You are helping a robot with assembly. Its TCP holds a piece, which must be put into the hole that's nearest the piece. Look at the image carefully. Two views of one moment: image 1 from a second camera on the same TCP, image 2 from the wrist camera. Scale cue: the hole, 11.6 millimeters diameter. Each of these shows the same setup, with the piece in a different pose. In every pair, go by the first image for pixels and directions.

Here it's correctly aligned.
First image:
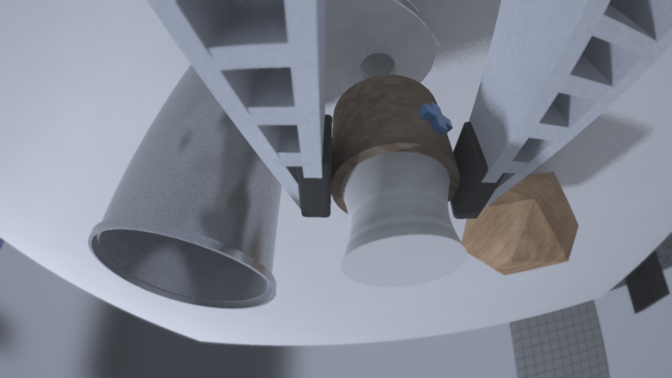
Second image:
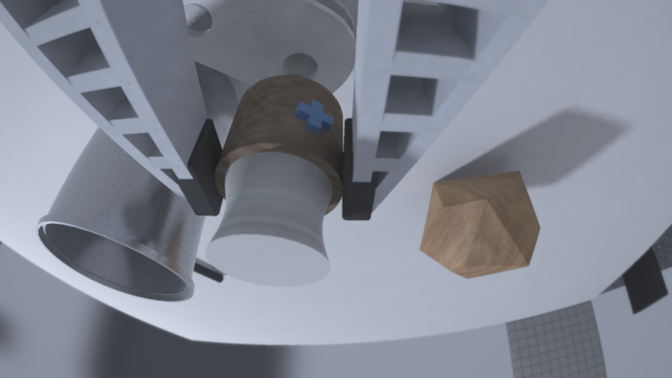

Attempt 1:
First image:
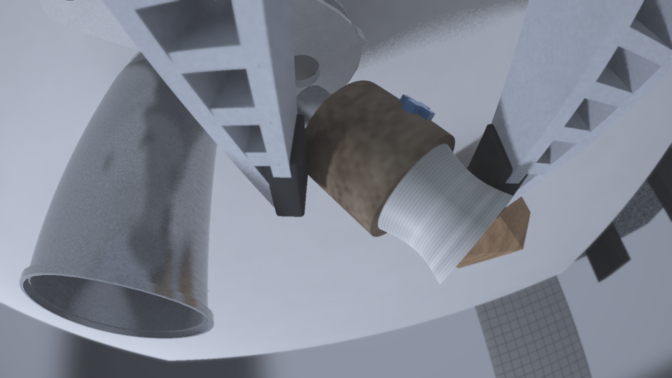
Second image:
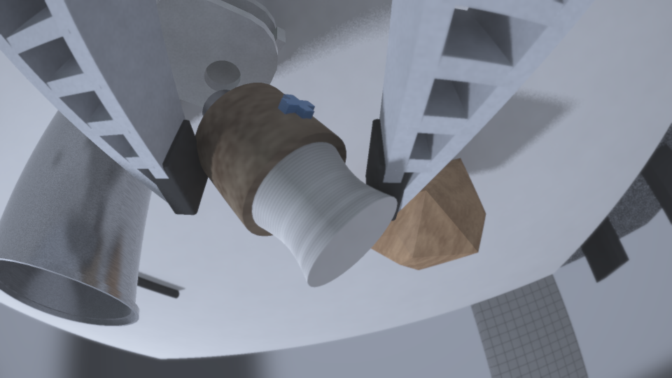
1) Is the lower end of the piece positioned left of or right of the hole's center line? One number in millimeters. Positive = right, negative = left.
1
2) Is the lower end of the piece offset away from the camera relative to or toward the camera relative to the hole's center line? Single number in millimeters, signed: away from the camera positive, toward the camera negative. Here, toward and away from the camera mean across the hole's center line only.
1
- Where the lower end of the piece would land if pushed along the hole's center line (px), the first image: [304, 74]

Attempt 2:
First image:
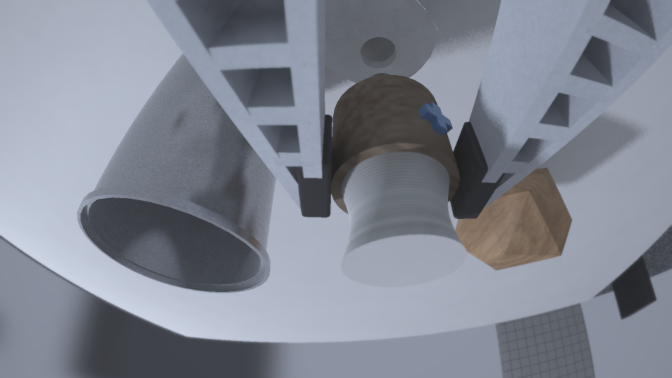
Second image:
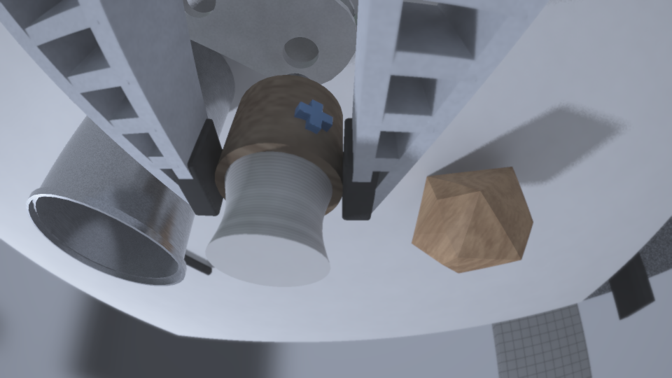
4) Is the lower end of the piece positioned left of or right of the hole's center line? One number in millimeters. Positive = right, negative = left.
-1
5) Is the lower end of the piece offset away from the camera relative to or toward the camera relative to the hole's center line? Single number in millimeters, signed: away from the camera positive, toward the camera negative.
4
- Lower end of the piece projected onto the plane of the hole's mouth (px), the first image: [377, 63]

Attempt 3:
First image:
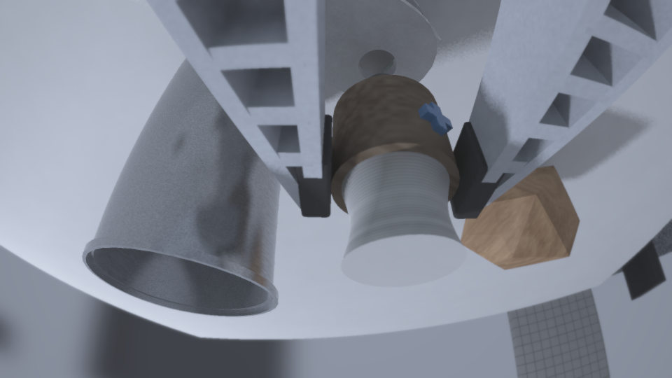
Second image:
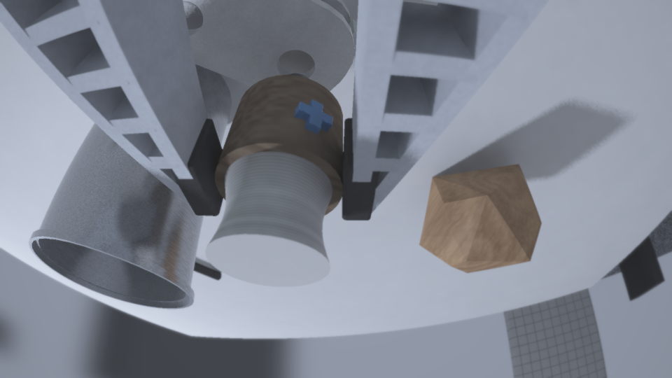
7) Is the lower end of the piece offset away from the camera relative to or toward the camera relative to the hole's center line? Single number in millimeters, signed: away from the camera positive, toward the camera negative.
3
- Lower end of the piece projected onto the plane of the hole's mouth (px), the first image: [378, 72]

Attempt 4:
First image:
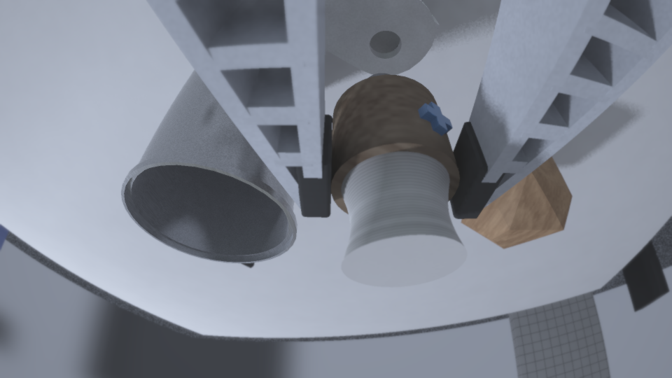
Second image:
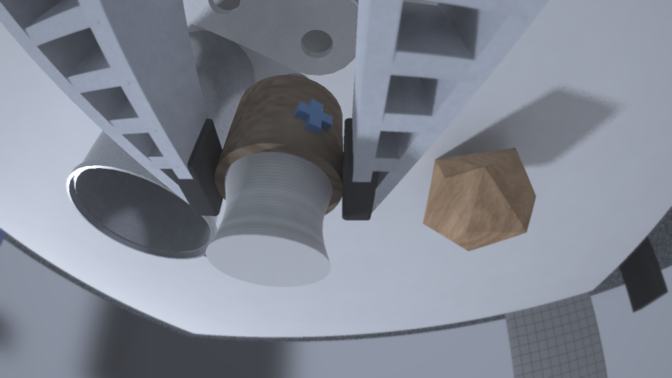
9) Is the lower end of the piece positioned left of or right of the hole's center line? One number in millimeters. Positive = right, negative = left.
-4
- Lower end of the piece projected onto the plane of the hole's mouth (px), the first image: [373, 44]

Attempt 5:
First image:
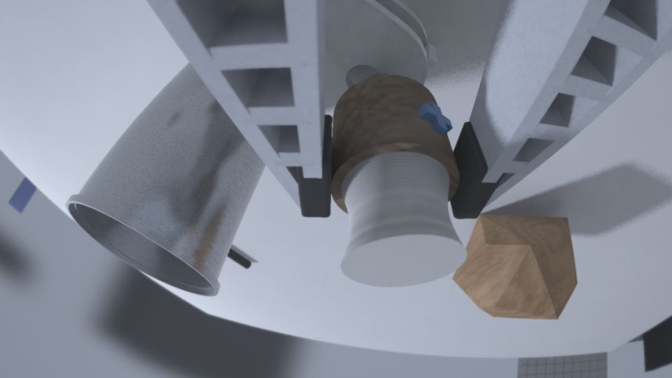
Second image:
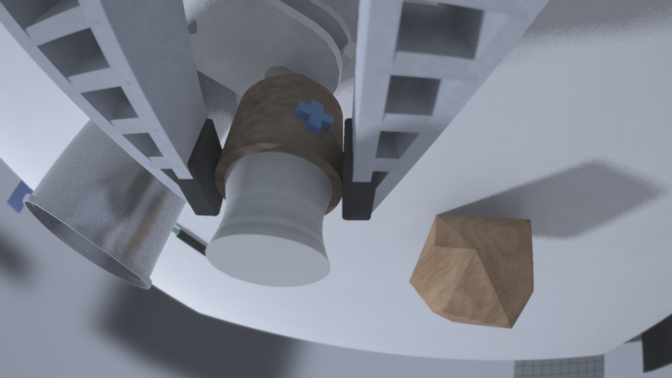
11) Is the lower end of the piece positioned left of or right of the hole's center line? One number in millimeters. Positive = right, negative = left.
5
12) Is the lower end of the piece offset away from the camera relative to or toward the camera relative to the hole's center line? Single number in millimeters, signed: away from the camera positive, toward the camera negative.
-1
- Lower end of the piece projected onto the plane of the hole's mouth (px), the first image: [382, 83]
